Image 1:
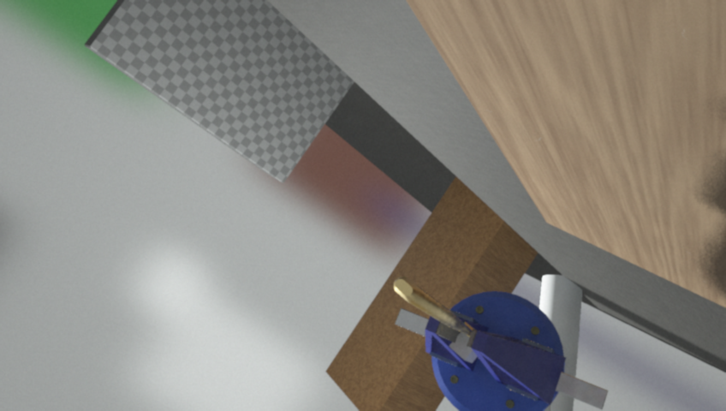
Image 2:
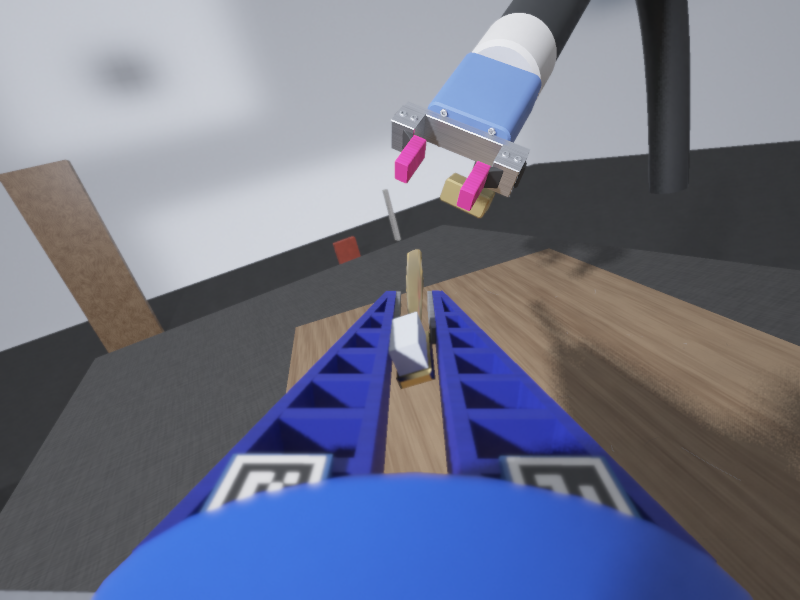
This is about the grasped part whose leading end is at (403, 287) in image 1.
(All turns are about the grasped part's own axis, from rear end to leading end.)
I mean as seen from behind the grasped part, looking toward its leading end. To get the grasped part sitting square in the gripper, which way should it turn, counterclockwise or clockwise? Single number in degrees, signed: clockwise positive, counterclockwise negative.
19.4
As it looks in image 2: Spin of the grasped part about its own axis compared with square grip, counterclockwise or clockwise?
counterclockwise
